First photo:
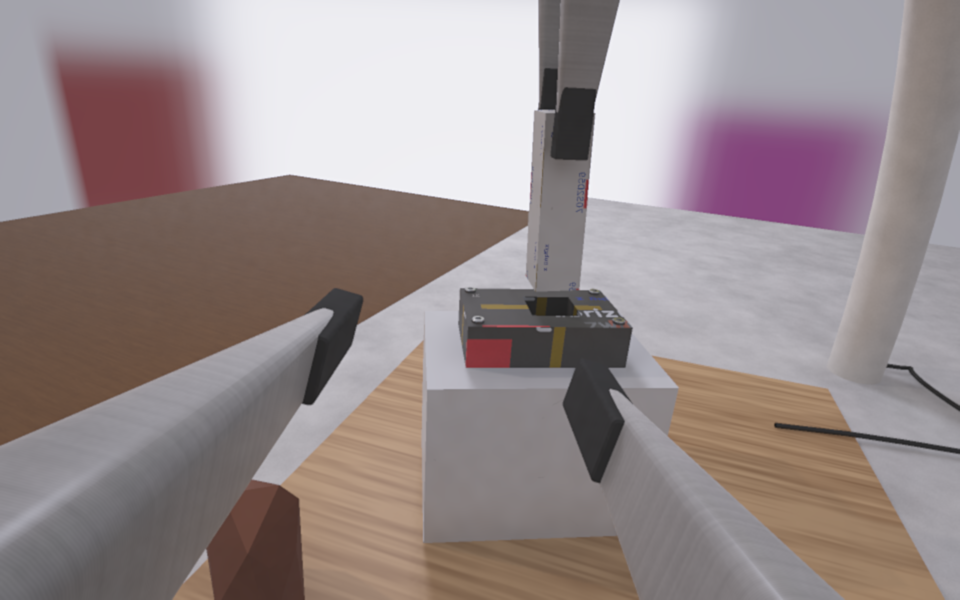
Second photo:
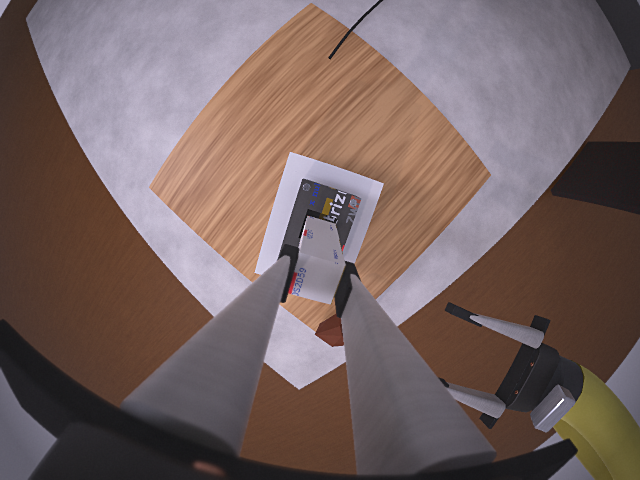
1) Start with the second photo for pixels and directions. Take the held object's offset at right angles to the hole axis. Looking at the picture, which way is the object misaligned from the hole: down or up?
Down
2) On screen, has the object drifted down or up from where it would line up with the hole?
Down
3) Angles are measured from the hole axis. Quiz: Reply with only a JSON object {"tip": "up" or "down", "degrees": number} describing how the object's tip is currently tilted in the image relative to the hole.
{"tip": "up", "degrees": 2.8}
